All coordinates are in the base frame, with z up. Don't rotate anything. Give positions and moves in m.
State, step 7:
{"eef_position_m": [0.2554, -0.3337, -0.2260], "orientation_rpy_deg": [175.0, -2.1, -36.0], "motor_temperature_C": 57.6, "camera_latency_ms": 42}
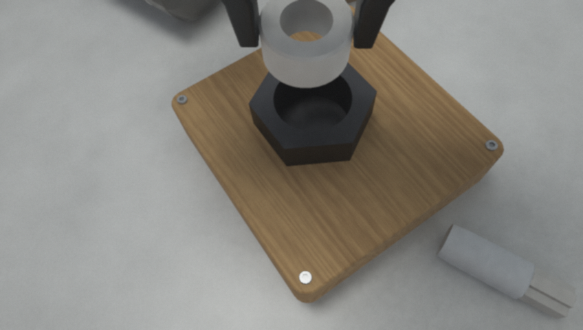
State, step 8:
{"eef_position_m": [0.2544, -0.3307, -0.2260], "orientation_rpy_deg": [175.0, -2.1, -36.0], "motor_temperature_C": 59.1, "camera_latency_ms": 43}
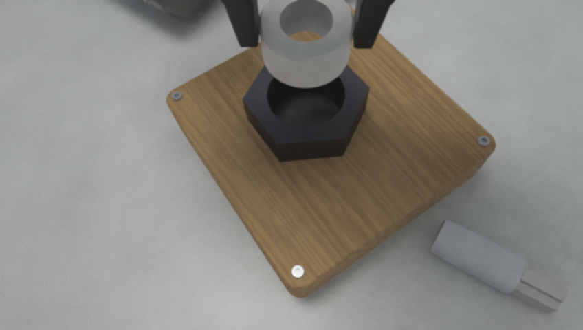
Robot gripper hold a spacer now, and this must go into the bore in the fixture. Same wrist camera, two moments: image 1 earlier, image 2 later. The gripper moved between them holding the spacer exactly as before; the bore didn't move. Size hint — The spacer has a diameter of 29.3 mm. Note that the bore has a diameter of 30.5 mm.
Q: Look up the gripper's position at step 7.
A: [0.2554, -0.3337, -0.2260]

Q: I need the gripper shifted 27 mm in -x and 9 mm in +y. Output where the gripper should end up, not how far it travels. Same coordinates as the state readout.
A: [0.2274, -0.3217, -0.2260]
